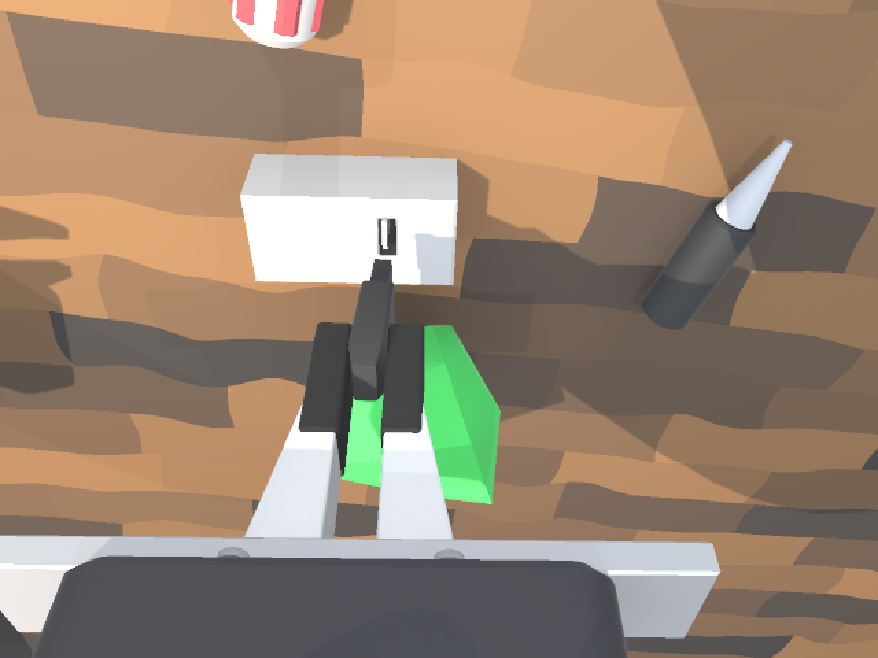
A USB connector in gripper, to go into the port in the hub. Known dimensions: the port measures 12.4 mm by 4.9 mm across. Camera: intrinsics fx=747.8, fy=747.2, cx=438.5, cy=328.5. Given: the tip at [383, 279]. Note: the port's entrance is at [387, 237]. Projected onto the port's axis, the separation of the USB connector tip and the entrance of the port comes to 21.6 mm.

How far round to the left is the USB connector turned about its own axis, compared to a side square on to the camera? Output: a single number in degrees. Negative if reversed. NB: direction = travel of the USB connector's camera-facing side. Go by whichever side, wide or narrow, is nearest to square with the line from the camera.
10

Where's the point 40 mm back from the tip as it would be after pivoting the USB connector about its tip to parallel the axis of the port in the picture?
[373, 397]

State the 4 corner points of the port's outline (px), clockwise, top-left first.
[377, 218], [396, 219], [396, 255], [379, 254]

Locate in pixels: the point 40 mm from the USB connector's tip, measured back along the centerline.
[365, 378]

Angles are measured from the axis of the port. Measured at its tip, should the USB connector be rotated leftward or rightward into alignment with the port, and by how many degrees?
Leftward, 3°

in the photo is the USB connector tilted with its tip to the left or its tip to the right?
right

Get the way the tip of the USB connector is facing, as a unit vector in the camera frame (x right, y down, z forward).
[0.04, -0.59, 0.81]

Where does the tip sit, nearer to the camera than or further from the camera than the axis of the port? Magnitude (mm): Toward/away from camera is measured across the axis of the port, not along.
Nearer, 2.9 mm

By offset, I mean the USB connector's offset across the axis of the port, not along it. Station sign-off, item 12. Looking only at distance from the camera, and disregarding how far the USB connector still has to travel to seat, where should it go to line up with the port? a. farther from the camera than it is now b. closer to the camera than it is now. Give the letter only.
a

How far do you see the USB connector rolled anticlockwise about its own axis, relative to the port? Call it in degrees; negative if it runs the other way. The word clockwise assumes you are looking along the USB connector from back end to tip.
1

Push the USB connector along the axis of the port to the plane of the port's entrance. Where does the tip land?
[388, 229]

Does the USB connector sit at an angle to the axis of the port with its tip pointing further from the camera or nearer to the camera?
Further

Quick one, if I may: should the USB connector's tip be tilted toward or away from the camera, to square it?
Toward
